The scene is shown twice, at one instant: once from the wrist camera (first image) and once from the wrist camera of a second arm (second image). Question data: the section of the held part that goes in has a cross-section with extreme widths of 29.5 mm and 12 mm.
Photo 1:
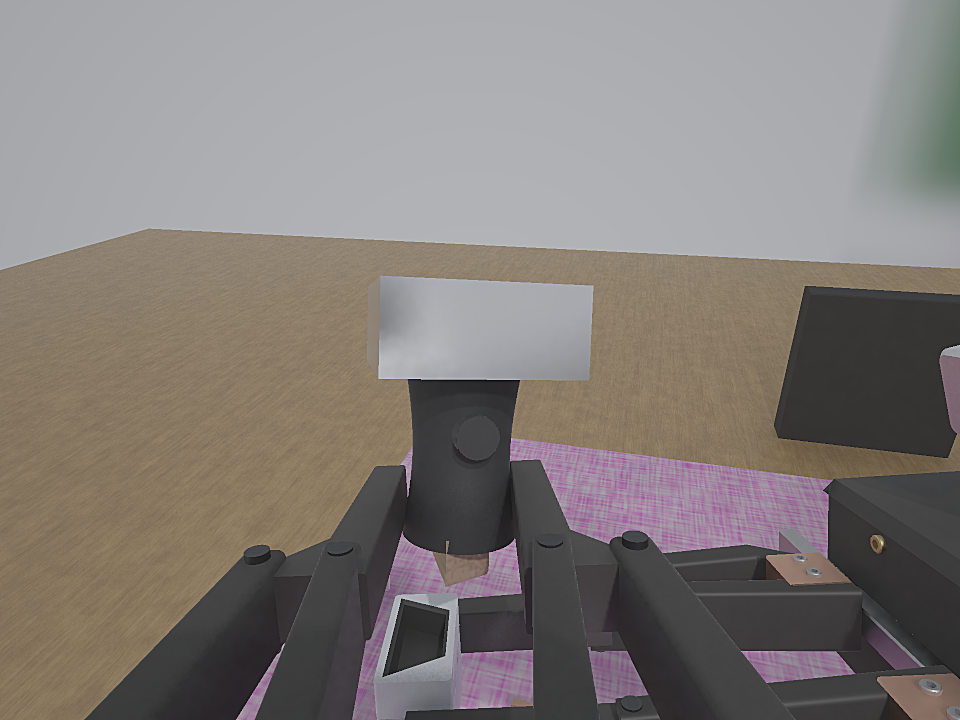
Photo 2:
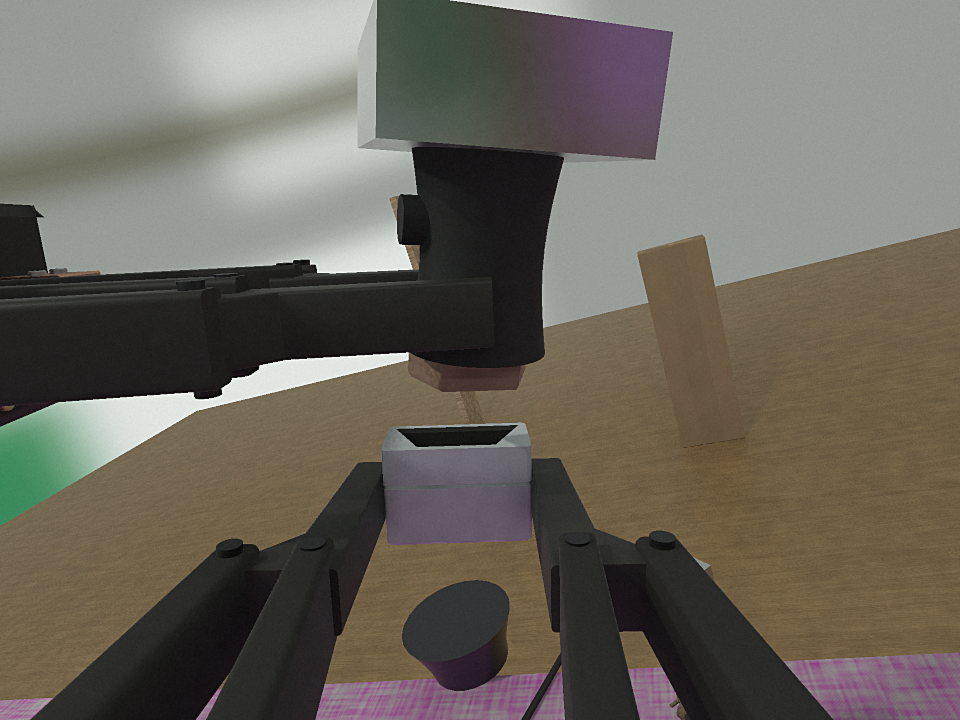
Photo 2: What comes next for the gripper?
Swing the held part's tail end 4.9 degrees left and 4.5 degrees away from the camera, pivoting on its tip. Twist it 13.7 degrees clockwise, as seen from its tail end. Shift the held part 0.0047 m left and 0.0106 m away from the camera. Then push it straight in.
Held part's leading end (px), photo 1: (457, 561)
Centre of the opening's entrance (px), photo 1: (420, 632)
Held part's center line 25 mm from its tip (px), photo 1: (460, 468)
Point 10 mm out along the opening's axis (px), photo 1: (417, 597)
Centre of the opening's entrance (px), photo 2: (456, 435)
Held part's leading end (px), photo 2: (474, 382)
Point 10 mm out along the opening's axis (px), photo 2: (455, 398)
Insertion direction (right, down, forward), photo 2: [0.03, 0.98, 0.22]
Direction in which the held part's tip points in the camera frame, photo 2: [-0.06, 0.95, 0.29]
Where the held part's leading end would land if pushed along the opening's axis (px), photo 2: (476, 450)
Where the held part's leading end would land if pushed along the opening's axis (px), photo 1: (461, 620)

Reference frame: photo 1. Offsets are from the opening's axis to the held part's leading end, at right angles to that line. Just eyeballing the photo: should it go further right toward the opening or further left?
It should go further left.
